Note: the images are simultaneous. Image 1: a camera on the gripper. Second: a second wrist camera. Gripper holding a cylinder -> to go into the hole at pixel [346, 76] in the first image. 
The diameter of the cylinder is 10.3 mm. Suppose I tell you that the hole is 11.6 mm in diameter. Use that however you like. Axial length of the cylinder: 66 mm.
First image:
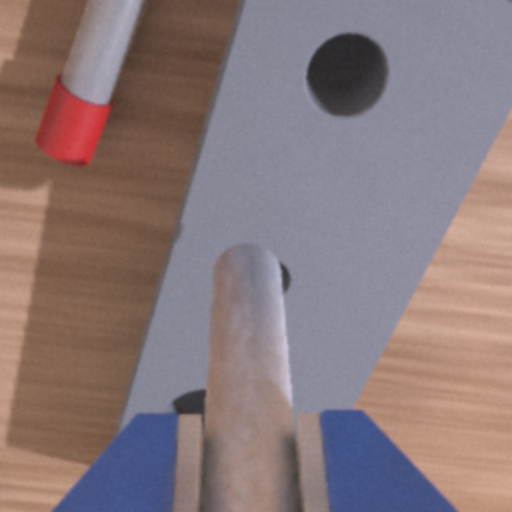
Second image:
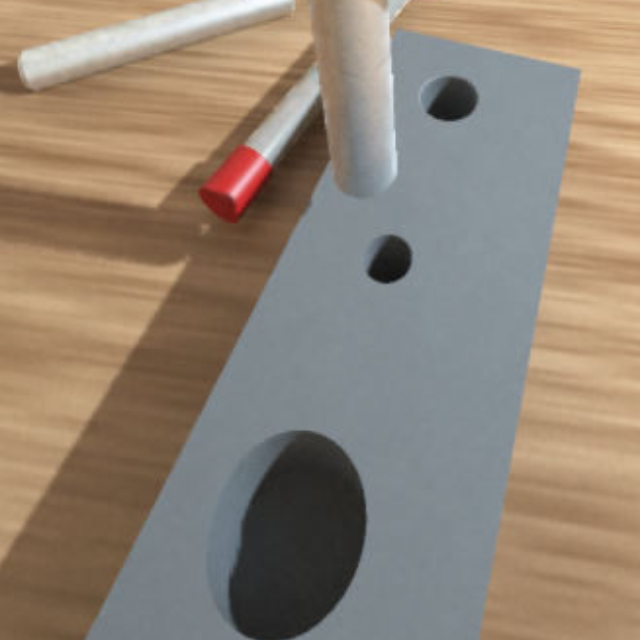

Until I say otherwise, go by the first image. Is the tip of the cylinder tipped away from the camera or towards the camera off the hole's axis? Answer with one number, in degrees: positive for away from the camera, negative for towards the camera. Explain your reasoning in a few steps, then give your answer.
Tip at (246, 270)
30 mm back along its center line: (248, 384)
If it were straight, that would be at (245, 386)
The difference has a component of 1.9 px towards the camera
At about 6.52 px/mm, that's 1.9 / 6.52 = 0.3 mm
Its tail end leans asin(0.3 / 30) = 1° that way, so its tip points away from the camera
=> 1
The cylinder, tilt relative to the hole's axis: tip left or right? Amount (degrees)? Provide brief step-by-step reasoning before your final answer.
Tip at (246, 270)
30 mm back along its center line: (248, 384)
If it were straight, that would be at (245, 386)
The difference has a component of 3.3 px right
At about 8.05 px/mm, that's 3.3 / 8.05 = 0.4 mm
Its tail end leans asin(0.4 / 30) = 1° that way, so its tip points left
=> 1 degree left
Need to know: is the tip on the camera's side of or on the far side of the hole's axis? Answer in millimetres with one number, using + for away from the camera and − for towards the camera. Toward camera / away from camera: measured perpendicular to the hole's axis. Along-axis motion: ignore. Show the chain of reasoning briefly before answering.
The first image: tip at (246, 270), hole at (346, 76)
The second image: tip at (365, 174), hole at (448, 97)
Let g be the gap along the axis, d the offset away from the first image's camera, and s the offset to the right in the first image
s ≈ -17.8 mm
In the first image it looks 20.1 mm out along the axis: 0.29 g + 0.93 d + 0.24 s = 20.1
In the second image it looks -12.5 mm out along the axis: 0.64 g - 0.76 d + 0.13 s = -12.5
Solving: g = 11.1 mm, d = 22.7 mm
=> 22.7
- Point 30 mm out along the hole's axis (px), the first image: (371, 152)
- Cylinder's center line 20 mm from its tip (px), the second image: (357, 92)
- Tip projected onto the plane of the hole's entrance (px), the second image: (370, 212)
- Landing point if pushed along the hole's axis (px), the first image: (246, 237)
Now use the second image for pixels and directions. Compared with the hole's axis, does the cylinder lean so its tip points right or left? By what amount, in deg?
1 degree left
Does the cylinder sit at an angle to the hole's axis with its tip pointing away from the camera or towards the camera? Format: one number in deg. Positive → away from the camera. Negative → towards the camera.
-1
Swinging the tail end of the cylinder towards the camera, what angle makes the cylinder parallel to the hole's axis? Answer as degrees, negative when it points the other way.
1
